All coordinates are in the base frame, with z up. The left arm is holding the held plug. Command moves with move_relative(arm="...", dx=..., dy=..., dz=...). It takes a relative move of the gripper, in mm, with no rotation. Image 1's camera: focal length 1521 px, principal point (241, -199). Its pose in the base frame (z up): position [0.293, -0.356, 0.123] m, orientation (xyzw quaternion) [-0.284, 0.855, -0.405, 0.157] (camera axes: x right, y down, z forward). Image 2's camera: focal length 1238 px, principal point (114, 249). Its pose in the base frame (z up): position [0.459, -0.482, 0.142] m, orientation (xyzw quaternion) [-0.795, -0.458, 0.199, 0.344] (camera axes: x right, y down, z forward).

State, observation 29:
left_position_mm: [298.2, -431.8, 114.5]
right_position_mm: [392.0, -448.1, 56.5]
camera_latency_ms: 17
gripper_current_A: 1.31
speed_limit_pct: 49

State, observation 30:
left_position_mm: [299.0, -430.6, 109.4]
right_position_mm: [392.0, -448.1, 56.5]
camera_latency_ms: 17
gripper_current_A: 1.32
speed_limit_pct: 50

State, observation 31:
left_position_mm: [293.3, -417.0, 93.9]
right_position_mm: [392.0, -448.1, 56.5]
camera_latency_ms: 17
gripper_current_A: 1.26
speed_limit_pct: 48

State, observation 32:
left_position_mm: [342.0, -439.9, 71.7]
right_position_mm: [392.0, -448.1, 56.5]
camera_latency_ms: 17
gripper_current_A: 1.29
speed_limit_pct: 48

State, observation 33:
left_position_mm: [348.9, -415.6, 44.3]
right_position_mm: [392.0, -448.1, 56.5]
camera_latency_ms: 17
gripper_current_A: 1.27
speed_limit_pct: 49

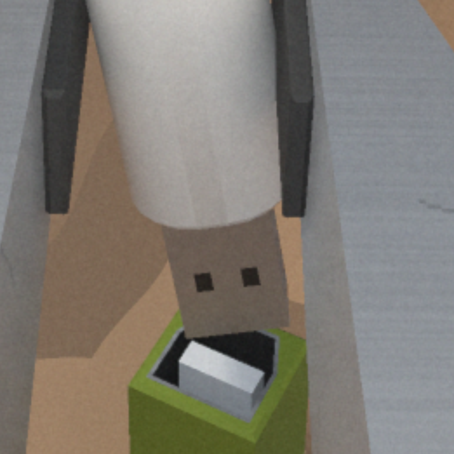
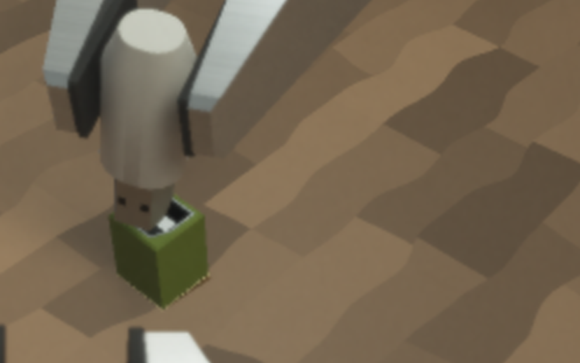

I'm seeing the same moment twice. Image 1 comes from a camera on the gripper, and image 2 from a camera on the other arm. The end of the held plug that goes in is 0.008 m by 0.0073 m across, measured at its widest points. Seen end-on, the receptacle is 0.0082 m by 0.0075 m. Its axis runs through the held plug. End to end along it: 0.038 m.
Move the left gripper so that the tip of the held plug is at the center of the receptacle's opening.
move_relative(arm="left", dx=-0.9, dy=3.4, dz=-3.3)
